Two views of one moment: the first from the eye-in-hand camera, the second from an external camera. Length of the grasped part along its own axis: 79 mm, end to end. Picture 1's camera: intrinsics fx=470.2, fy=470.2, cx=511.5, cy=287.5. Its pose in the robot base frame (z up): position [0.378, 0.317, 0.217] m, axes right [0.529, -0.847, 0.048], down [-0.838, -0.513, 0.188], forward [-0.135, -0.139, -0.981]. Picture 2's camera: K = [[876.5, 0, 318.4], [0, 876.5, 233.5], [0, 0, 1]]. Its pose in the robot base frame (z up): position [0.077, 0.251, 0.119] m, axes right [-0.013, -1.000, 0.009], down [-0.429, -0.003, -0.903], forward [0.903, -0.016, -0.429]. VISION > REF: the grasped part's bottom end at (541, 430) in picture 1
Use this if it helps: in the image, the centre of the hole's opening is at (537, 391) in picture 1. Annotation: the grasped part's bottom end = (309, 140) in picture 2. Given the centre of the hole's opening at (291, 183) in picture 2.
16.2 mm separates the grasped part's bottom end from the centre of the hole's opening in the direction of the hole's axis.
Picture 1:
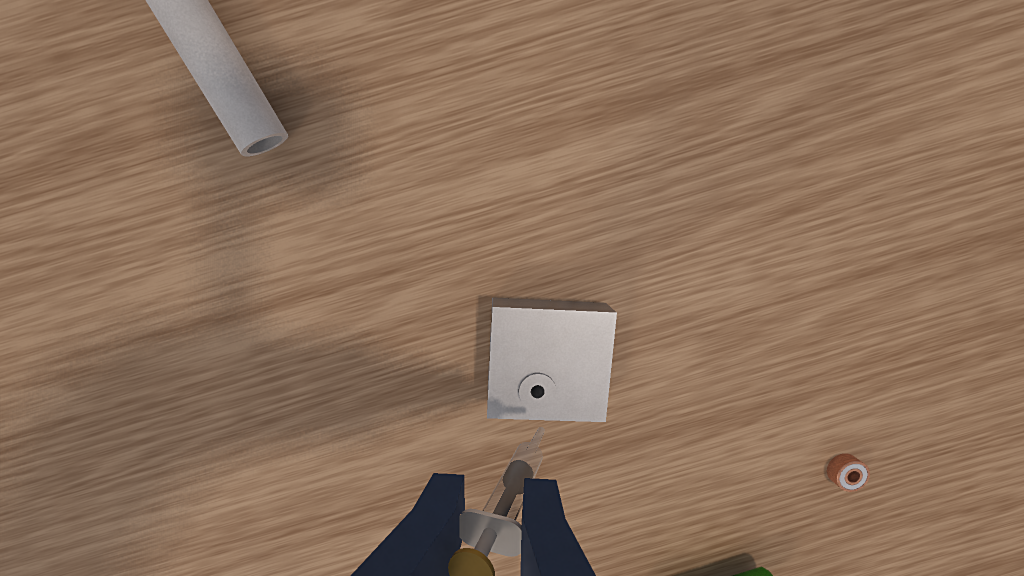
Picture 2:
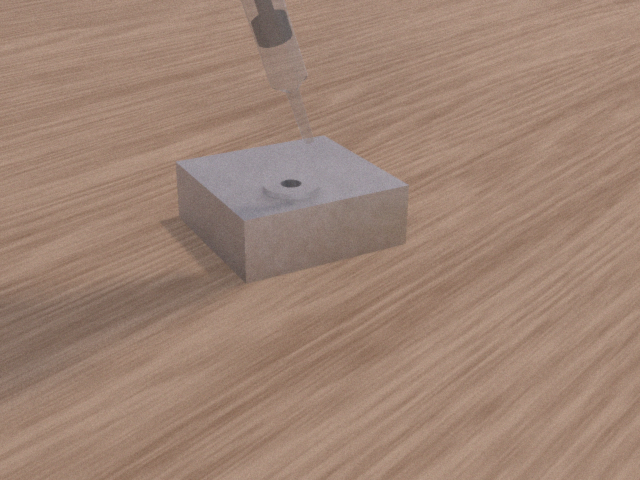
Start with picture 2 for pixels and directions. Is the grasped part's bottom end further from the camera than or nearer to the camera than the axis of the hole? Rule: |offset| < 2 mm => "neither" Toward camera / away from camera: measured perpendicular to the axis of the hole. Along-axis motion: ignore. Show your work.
Picture 2: leading end at (309, 140), hole at (291, 183)
Picture 1: leading end at (541, 430), hole at (537, 391)
Let g be the gap along the axis, d the offset away from picture 2's camera, and s the offset to the right in picture 2
s ≈ 5.2 mm
In picture 2 it looks 11.8 mm out along the axis: 0.93 g + 0.38 d = 11.8
In picture 1 it looks 15.4 mm out along the axis: 0.41 g - 0.64 d + 0.65 s = 15.4
Solving: g = 16.1 mm, d = -8.4 mm
Answer: nearer
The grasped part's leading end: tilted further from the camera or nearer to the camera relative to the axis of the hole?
further
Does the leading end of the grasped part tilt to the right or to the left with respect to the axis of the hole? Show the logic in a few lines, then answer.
Leading end at (309, 140)
30 mm back along its center line: (277, 44)
If it were straight, that would be at (309, 33)
The difference has a component of 32.5 px to the left
At about 3.83 px/mm, that's 32.5 / 3.83 = 8.5 mm
Its rear end leans asin(8.5 / 30) = 16° that way, so its leading end points to the right
Answer: right
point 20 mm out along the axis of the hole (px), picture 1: (542, 411)
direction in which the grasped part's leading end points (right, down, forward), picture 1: [0.29, -0.19, 0.94]
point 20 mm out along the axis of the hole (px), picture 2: (290, 118)
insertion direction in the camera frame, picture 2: [-0.01, 0.90, 0.43]
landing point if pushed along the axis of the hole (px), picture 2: (308, 194)
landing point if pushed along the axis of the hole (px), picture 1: (537, 412)
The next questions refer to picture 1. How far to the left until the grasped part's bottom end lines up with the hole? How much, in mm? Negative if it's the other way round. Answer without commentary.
-2.2
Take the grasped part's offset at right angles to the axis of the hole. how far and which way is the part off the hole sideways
2.2 mm left
